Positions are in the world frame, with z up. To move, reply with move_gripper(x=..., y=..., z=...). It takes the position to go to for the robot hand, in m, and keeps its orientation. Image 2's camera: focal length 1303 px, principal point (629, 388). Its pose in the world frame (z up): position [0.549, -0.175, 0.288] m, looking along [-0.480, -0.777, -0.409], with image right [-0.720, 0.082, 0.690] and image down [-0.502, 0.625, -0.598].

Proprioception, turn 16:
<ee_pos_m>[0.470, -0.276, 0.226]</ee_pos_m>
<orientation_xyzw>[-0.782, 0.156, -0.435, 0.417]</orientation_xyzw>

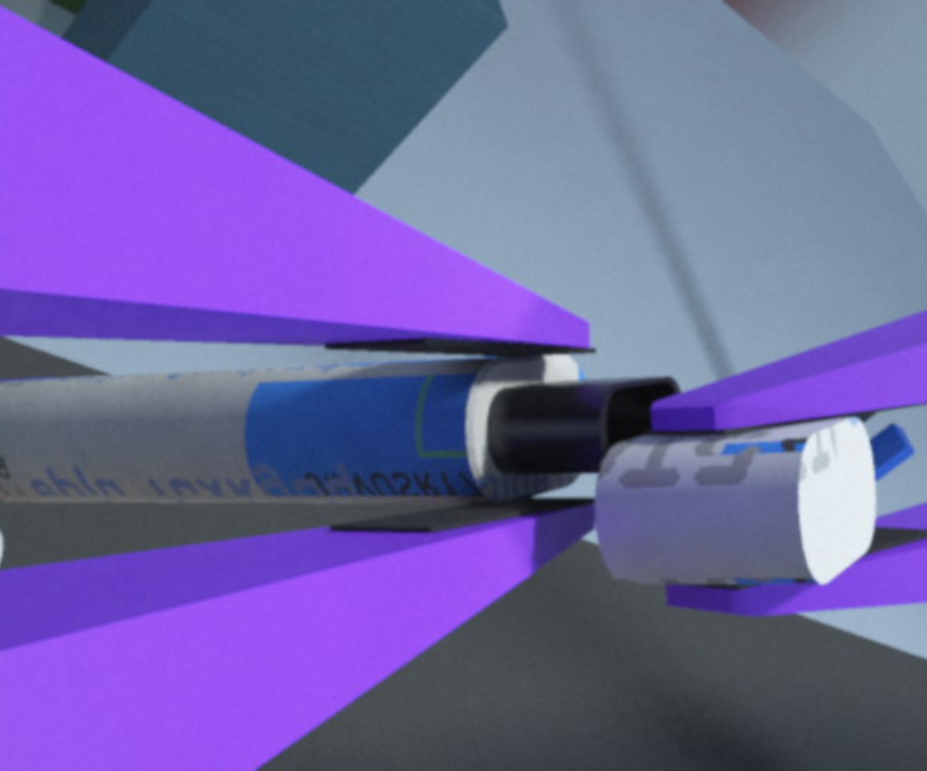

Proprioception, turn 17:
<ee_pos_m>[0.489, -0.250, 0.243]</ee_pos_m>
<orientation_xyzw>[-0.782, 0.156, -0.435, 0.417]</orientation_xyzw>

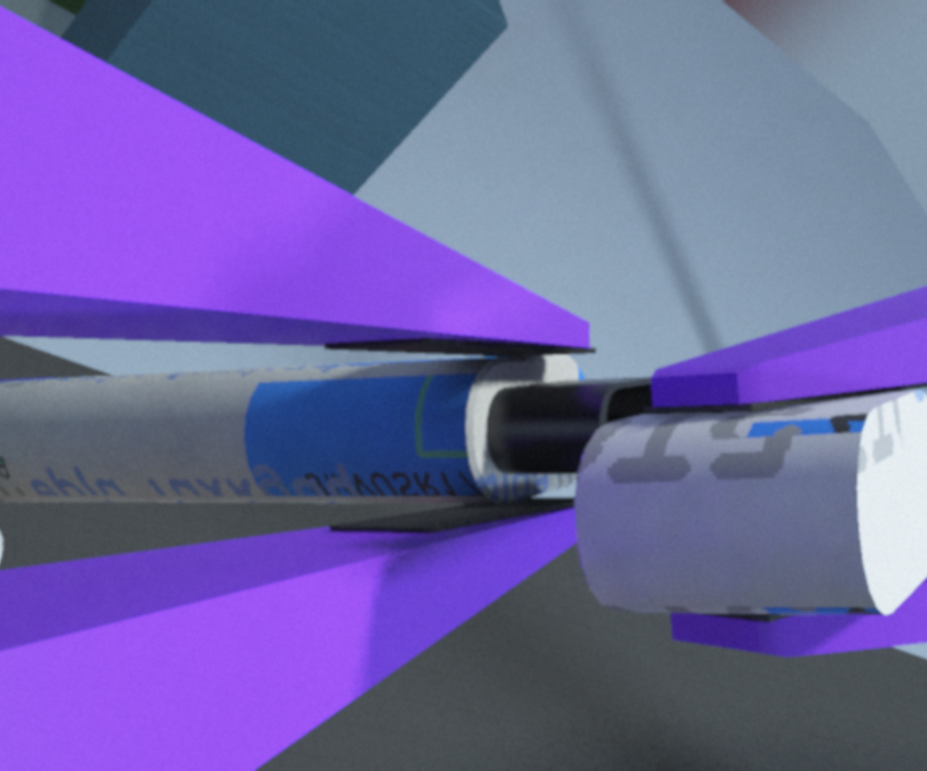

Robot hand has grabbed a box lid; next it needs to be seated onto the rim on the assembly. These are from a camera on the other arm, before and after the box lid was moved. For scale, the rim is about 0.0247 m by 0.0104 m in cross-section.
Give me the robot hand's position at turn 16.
[0.470, -0.276, 0.226]
